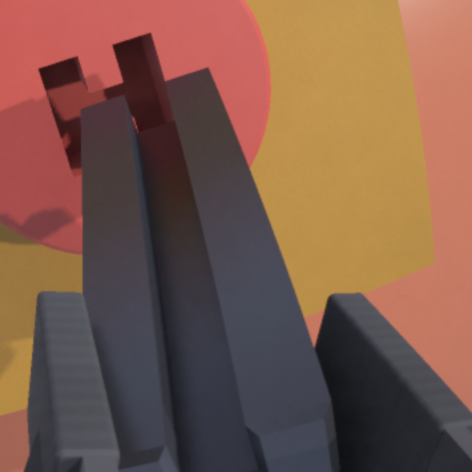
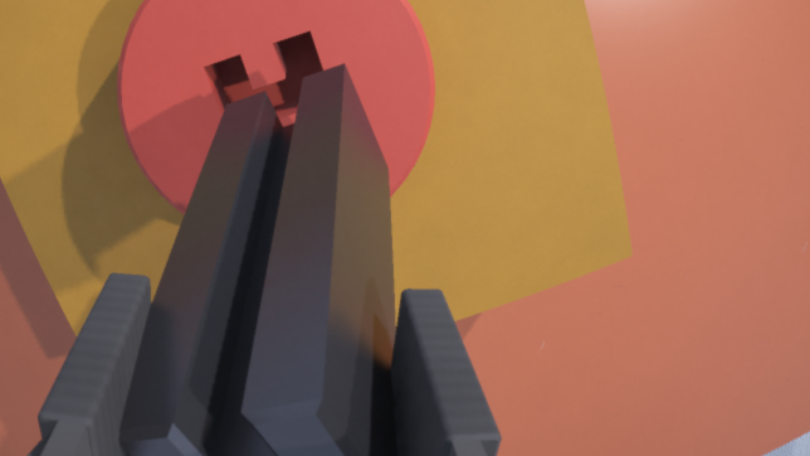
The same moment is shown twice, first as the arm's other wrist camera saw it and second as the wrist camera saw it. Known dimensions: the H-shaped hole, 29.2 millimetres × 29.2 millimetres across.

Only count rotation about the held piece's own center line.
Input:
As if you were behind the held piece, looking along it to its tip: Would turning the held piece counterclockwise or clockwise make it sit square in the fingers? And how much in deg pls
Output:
clockwise, 26.3°

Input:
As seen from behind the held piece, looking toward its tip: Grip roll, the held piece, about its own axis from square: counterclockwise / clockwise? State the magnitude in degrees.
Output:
counterclockwise, 26.3°

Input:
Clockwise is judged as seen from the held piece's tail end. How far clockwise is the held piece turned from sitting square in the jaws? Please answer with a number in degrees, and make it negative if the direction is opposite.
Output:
-26.3

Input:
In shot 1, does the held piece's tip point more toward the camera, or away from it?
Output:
away

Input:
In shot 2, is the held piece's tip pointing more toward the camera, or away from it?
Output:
away
